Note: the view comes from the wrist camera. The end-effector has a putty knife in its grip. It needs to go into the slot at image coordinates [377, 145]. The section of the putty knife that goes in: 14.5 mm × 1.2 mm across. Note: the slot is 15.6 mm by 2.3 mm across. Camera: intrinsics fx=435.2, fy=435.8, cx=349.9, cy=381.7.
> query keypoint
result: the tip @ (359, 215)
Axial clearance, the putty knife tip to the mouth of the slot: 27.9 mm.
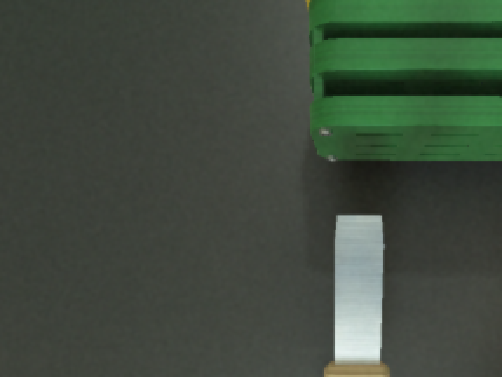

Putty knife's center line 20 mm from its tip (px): (358, 286)
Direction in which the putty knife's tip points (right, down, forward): [0.01, -0.93, -0.36]
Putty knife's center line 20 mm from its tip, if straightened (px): (358, 287)
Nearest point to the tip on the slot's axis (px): (375, 227)
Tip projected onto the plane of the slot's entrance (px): (360, 105)
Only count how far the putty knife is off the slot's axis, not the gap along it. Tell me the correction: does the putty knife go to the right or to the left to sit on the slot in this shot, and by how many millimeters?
To the right, 5.3 millimeters
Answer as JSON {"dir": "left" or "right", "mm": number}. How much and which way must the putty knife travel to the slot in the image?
{"dir": "right", "mm": 5.3}
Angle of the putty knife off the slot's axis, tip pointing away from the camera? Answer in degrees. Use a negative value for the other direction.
-6
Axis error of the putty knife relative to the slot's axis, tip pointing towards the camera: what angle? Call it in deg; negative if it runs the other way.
6
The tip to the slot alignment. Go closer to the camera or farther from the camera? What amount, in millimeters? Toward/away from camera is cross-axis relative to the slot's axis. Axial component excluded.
Hard to tell from this view: probably between 39.0 mm farther and 49.0 mm farther. A closer look or another angle would help.
